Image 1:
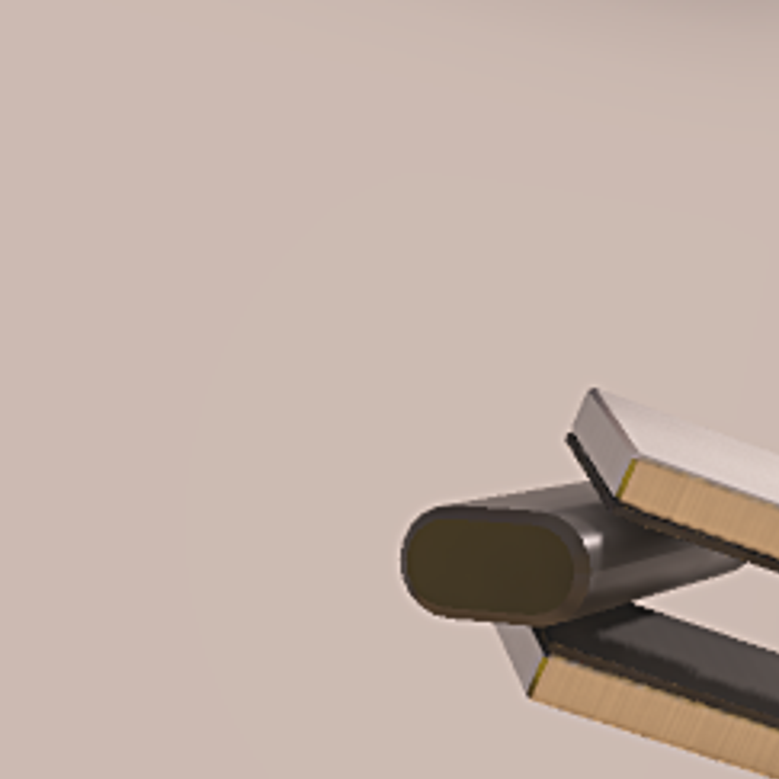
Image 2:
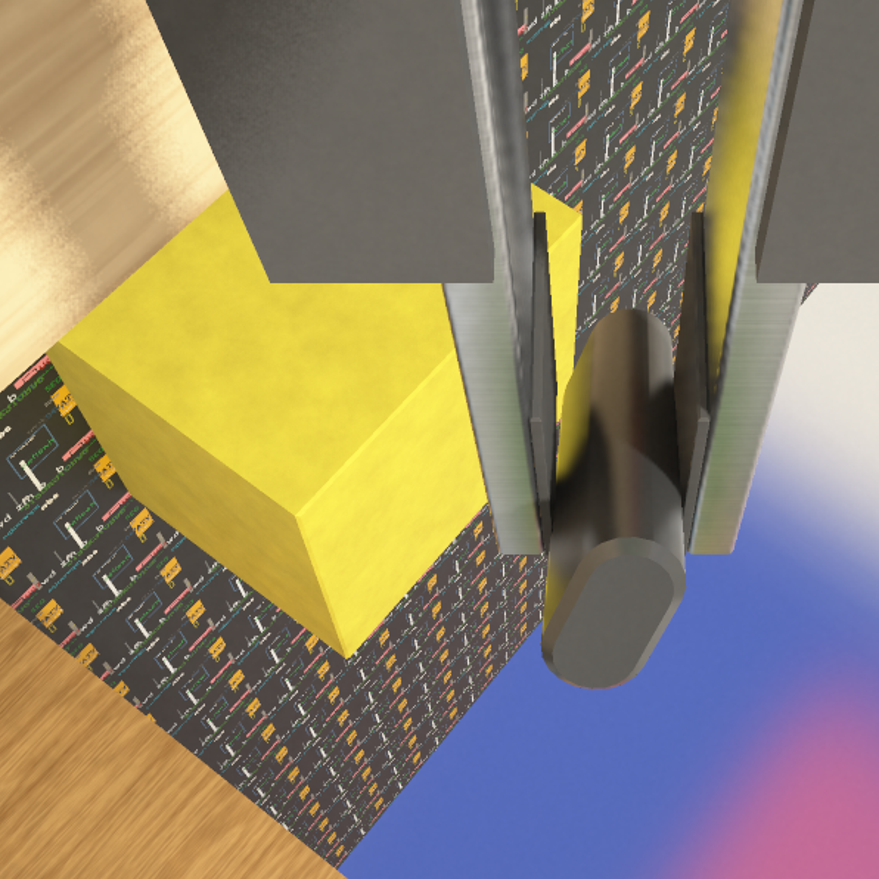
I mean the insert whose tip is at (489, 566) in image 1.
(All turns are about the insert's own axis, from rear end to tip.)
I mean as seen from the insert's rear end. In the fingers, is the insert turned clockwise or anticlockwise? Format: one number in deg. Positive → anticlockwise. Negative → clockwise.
-23
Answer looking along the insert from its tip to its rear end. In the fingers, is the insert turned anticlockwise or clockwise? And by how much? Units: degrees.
anticlockwise, 23°
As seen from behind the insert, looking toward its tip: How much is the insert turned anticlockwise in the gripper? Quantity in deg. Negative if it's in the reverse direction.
-23
